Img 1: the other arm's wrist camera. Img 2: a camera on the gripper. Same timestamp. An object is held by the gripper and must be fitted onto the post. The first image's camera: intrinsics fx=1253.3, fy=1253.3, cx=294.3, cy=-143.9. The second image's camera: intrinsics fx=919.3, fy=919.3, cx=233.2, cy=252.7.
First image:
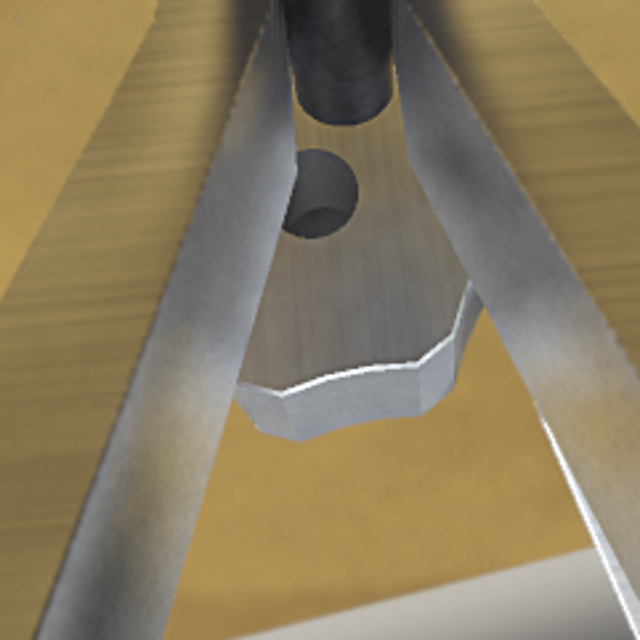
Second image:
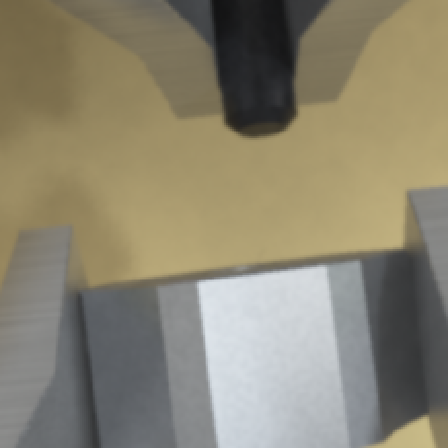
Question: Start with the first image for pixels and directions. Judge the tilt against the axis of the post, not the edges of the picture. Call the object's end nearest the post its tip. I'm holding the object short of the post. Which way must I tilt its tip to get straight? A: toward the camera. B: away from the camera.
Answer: B
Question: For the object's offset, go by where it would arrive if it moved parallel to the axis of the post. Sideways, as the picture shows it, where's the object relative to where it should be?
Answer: Too far left
